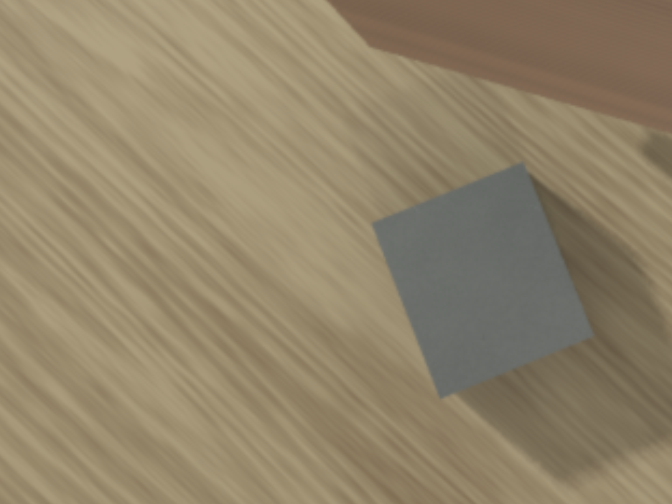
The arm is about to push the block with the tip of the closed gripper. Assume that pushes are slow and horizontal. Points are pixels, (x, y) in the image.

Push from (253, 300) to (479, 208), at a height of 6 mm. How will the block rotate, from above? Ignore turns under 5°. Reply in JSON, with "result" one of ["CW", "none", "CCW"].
{"result": "CW"}
